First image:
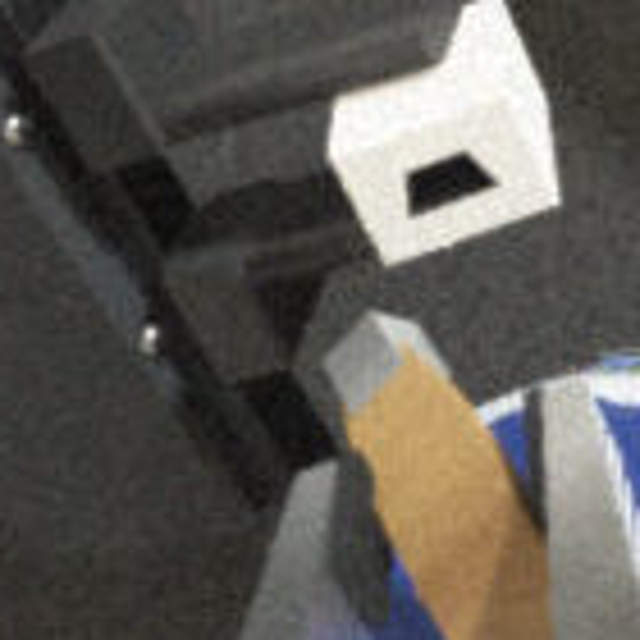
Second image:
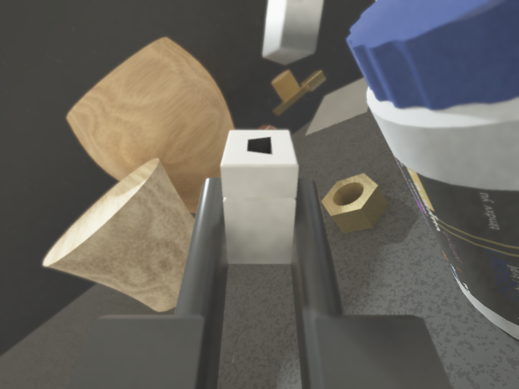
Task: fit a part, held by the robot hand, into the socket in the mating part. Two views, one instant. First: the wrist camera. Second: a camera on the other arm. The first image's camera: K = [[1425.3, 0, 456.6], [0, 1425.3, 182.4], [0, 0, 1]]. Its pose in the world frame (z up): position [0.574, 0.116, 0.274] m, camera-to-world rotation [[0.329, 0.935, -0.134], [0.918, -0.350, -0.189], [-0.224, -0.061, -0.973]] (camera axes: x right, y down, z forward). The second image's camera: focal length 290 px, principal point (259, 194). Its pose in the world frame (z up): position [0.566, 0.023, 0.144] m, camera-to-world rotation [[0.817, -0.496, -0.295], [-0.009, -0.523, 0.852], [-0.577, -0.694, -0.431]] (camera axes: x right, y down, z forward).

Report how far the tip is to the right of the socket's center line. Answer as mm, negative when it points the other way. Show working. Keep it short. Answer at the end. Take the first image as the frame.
Tip at (363, 346), socket at (444, 182)
Gap along the axis ≈ 19.4 mm
Pushed straight in, it lands at (371, 244)
Its miss has a component of 70.0 px to the left
Scale that way ≈ 9.1 px/mm
Offset = 70.0 / 9.1 = 7.7 mm
Answer: -7.7
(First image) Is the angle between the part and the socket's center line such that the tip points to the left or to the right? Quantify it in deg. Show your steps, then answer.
Tip at (363, 346)
30 mm back along its center line: (477, 542)
If it were straight, that would be at (344, 565)
The difference has a component of 132.6 px to the right
At about 12.25 px/mm, that's 132.6 / 12.25 = 10.8 mm
Its tail end leans asin(10.8 / 30) = 21° that way, so its tip points to the left
Answer: left, 21°
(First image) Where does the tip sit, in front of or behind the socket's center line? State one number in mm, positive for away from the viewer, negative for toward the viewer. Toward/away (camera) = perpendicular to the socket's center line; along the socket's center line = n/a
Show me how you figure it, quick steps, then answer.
The first image: tip at (363, 346), socket at (444, 182)
The second image: tip at (284, 56), socket at (259, 145)
Let g be the gap along the axis, d the offset away from the first image's camera, and s the offset to the right in the first image
s ≈ -7.7 mm
In the first image it looks 16.4 mm out along the axis: 0.49 g + 0.87 d + 0.04 s = 16.4
In the second image it looks 14.1 mm out along the axis: 0.93 g - 0.16 d + 0.33 s = 14.1
Solving: g = 19.3 mm, d = 8.3 mm
Answer: 8.3
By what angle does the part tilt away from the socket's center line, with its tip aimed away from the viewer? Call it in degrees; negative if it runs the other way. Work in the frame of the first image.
2
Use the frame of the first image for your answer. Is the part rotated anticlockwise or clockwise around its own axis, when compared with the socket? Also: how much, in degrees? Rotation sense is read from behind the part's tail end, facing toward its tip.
anticlockwise, 20°
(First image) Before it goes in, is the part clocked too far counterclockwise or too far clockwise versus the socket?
counterclockwise
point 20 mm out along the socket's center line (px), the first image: (444, 283)
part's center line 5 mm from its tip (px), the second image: (289, 22)
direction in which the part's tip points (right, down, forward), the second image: [-0.13, 0.97, 0.20]
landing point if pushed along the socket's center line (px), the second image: (280, 165)
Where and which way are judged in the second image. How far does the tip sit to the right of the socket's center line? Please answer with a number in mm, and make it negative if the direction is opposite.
4.4
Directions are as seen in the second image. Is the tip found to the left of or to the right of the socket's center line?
right
